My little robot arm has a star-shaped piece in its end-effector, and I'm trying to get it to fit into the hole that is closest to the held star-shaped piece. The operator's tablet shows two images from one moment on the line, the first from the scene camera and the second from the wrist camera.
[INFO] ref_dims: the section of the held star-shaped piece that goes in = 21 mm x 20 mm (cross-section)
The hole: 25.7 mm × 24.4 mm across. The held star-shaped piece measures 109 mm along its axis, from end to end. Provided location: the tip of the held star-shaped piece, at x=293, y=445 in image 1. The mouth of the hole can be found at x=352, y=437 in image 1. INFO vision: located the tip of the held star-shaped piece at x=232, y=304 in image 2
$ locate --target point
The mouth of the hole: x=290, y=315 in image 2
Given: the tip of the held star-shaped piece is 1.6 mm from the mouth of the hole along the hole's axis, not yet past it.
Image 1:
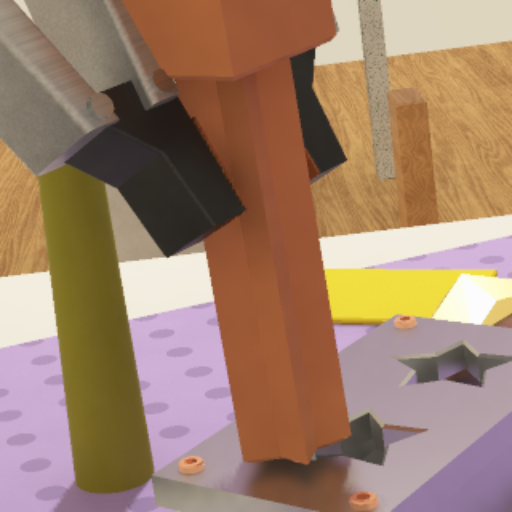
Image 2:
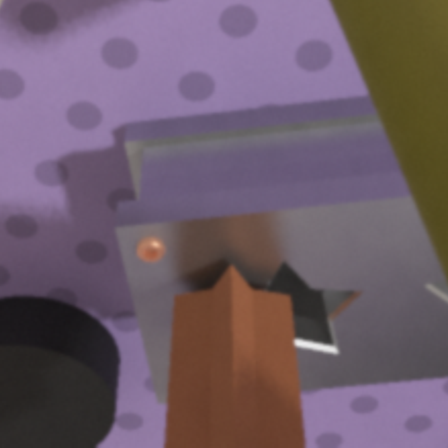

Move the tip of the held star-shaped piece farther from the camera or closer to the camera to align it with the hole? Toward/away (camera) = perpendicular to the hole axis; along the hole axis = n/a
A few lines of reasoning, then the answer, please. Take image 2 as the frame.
Image 2: leading end at x=232, y=304, hole at x=290, y=315
Image 1: leading end at x=293, y=445, hole at x=352, y=437
Let g be the gap along the axis, d the offset away from image 2's camera, and s the offset to the right in image 2
s ≈ -10.5 mm
In image 2 it looks -2.9 mm out along the axis: 0.78 g + 0.62 d + 0.03 s = -2.9
In image 1 it looks -0.5 mm out along the axis: 0.92 g - 0.23 d + 0.33 s = -0.5
Solving: g = 1.7 mm, d = -6.3 mm
Answer: farther
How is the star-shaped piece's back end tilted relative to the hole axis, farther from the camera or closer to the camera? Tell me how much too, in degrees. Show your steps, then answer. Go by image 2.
Leading end at x=232, y=304
20 mm back along its center line: x=234, y=408
If it were straight, that would be at x=239, y=410
The difference has a component of 2.0 px closer to the camera
At about 4.0 px/mm, that's 2.0 / 4.0 = 0.5 mm
Its back end leans asin(0.5 / 20) = 1° that way, so its leading end points farther from the camera
Answer: closer, 1°
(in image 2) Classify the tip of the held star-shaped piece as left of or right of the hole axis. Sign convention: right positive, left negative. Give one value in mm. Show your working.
Leading end at x=232, y=304, hole at x=290, y=315
Gap along the axis ≈ 1.6 mm
Pushed straight in, it lands at x=231, y=297
Its miss has a component of 56.0 px left
Scale that way ≈ 5.34 px/mm
Offset = 56.0 / 5.34 = 10.5 mm
Answer: -10.5
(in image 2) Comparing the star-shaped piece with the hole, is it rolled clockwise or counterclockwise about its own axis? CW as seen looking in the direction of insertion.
clockwise
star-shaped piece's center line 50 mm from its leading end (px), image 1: x=250, y=194
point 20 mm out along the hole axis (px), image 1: x=341, y=339
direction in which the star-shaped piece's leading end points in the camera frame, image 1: [0.18, 0.96, 0.23]
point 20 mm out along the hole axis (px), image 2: x=305, y=420
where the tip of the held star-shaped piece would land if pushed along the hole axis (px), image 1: x=294, y=453
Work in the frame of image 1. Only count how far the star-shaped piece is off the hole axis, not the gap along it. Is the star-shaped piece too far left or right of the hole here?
left
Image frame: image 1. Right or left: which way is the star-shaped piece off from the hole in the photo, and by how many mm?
Left, 11.2 mm
